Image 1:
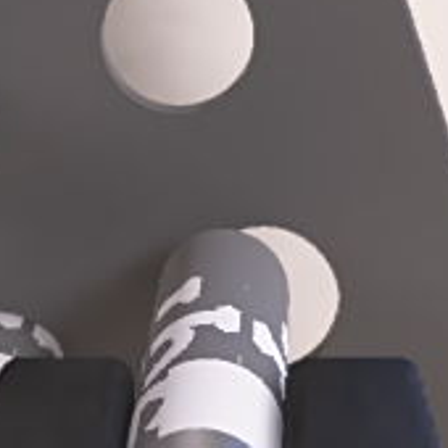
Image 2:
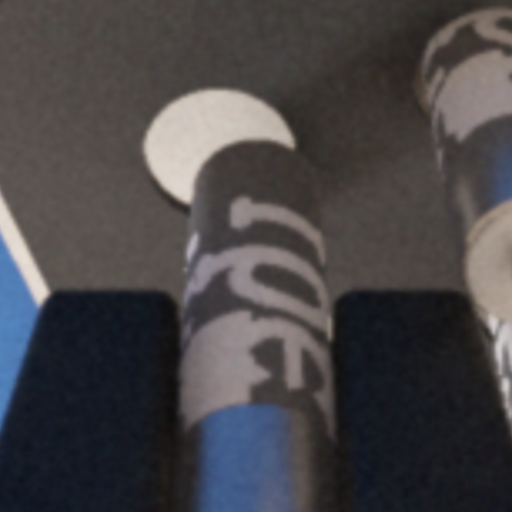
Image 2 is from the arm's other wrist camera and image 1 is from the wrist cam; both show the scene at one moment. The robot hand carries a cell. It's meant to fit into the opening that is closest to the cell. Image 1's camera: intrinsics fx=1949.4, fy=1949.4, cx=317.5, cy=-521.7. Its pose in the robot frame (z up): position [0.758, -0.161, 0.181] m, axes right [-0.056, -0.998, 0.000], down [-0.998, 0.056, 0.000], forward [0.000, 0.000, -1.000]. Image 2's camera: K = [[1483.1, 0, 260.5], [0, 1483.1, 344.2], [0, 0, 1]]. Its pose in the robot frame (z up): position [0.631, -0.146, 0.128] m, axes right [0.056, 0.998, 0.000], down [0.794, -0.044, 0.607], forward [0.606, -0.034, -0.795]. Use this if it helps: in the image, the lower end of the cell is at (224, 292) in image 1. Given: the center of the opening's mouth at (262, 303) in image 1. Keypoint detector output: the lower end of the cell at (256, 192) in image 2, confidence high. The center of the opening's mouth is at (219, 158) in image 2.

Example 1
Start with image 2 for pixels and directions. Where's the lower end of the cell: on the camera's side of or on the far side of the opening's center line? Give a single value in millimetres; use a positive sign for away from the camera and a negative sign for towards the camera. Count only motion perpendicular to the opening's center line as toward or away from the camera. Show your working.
Image 2: tip at (256, 192), opening at (219, 158)
Image 1: tip at (224, 292), opening at (262, 303)
Let g be the gap along the axis, d the offset away from image 2's camera, and s the offset to the right in image 2
s ≈ 3.1 mm
In image 2 it looks 2.6 mm out along the axis: 0.5 g + 0.86 d - 0.02 s = 2.6
In image 1 it looks -0.6 mm out along the axis: 0.39 g - 0.92 d + 0.03 s = -0.6
Solving: g = 2.3 mm, d = 1.7 mm
Answer: 1.7
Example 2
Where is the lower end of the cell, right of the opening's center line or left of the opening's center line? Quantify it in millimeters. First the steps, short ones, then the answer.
Tip at (256, 192), opening at (219, 158)
Gap along the axis ≈ 2.3 mm
Pushed straight in, it lands at (256, 177)
Its miss has a component of 37.7 px right
Scale that way ≈ 12.19 px/mm
Offset = 37.7 / 12.19 = 3.1 mm
Answer: Right, 3.1 mm
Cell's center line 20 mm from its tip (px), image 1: (210, 411)
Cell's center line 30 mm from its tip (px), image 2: (255, 434)
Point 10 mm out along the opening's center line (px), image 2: (216, 224)
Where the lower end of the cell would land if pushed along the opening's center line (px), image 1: (225, 280)
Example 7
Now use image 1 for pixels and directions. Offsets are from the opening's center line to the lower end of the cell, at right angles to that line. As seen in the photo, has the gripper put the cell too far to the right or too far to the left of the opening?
It has put it too far to the left.
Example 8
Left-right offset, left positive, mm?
3.2 mm
